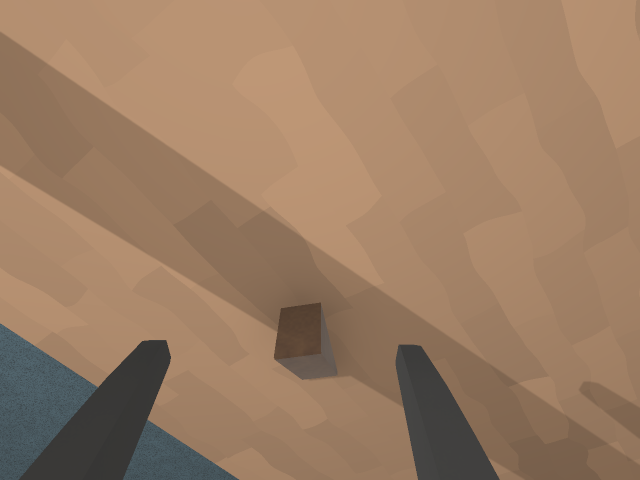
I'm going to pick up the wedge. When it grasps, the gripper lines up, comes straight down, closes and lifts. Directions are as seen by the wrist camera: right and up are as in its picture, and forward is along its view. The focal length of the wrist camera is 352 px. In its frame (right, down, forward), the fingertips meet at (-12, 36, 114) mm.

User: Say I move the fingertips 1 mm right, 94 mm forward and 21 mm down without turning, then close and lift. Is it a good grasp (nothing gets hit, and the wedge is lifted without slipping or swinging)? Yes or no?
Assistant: Yes
